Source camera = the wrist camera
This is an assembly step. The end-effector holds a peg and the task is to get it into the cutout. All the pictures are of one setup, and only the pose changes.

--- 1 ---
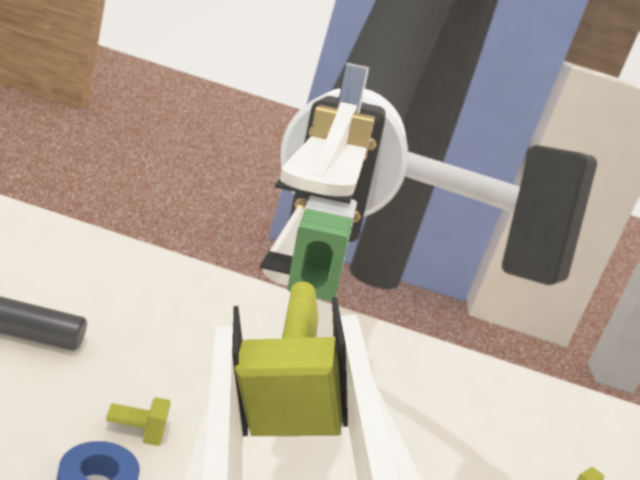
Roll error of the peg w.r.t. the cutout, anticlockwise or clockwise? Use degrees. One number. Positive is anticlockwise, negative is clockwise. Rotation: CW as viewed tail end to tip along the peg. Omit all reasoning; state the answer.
15
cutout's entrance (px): (316, 265)
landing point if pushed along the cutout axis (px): (321, 249)

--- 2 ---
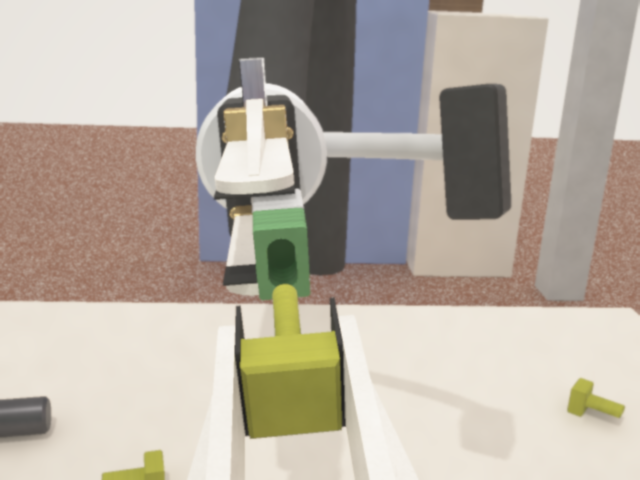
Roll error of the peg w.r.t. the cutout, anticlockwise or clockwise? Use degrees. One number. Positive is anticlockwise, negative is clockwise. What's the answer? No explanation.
0
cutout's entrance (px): (282, 264)
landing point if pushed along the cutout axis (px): (282, 264)

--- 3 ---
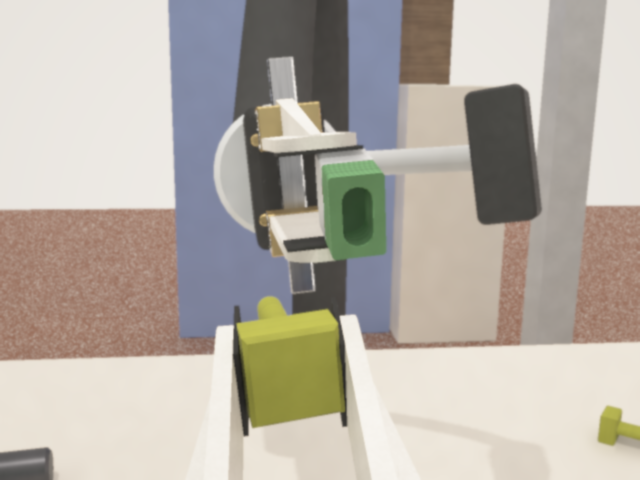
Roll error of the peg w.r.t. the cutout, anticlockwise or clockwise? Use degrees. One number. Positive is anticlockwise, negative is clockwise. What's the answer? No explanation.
0
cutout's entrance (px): (358, 217)
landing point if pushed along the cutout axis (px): (267, 304)

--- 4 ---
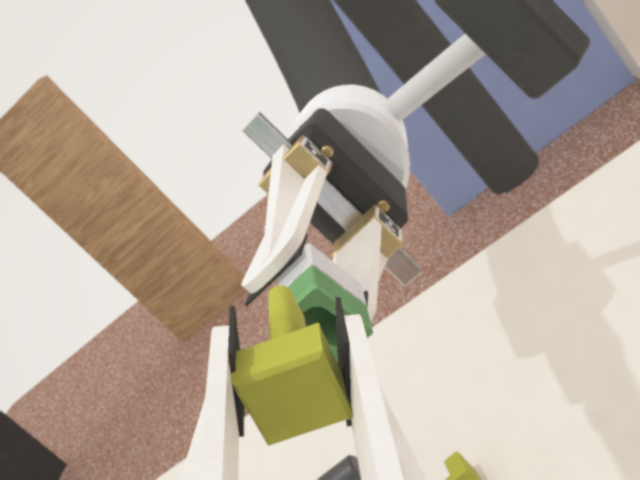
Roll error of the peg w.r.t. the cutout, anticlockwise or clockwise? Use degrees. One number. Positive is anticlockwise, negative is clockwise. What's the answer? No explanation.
-26
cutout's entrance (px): (327, 327)
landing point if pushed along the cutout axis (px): (285, 289)

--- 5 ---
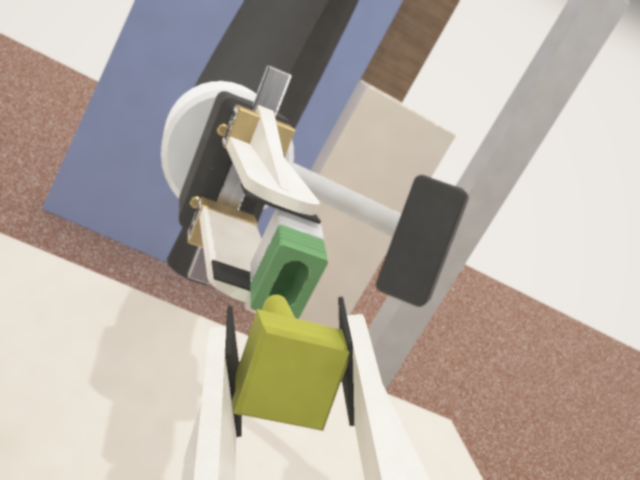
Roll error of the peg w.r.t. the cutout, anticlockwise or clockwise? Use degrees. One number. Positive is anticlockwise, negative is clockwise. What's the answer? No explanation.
3
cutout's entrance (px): (288, 285)
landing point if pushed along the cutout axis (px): (268, 278)

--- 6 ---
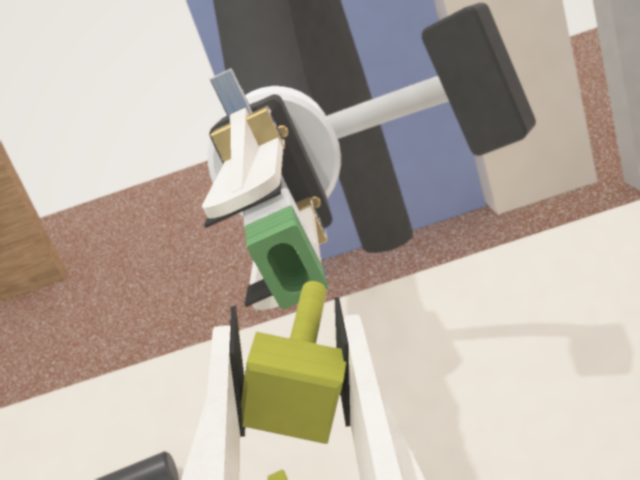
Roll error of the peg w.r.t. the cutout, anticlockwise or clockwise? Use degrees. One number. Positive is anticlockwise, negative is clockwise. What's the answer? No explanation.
-31
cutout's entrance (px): (288, 268)
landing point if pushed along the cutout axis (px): (305, 270)

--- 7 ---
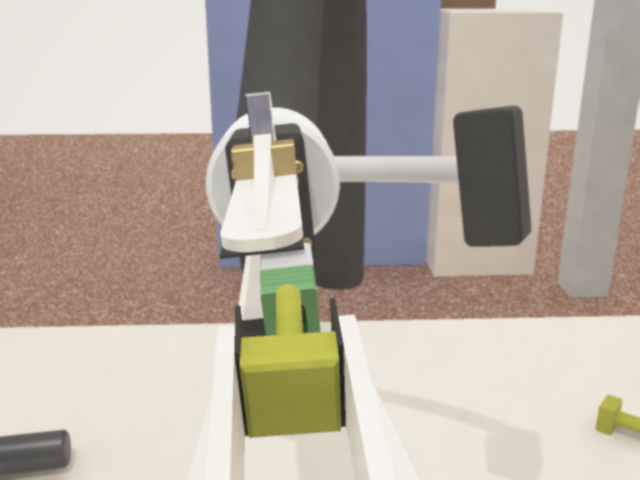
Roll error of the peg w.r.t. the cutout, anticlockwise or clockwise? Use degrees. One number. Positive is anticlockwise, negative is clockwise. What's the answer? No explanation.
-2
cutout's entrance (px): (292, 326)
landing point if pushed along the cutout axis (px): (288, 295)

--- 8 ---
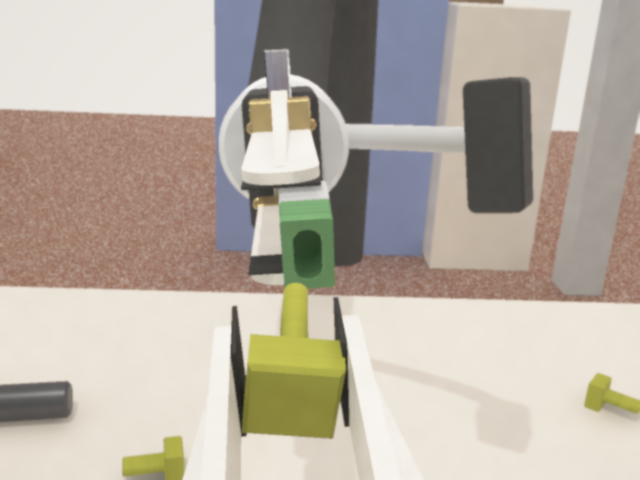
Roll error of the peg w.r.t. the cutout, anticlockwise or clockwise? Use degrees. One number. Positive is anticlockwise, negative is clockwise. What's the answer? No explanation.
-9
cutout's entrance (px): (308, 255)
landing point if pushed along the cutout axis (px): (291, 256)
